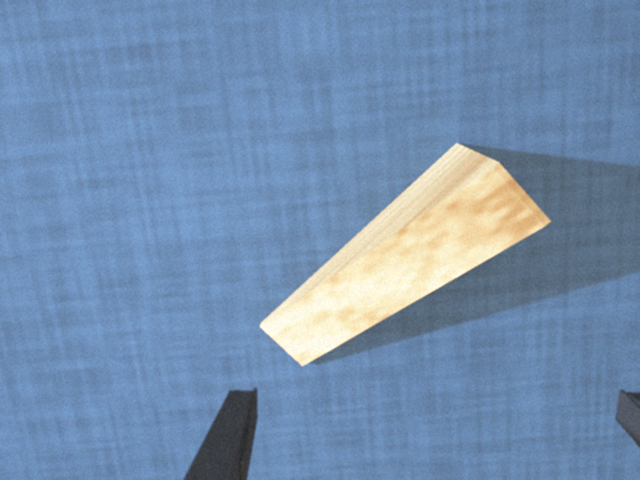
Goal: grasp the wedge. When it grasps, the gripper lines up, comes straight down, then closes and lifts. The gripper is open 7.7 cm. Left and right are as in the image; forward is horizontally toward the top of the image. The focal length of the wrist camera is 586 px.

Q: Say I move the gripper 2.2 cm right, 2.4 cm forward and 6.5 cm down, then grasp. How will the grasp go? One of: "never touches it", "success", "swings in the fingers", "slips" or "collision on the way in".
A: success
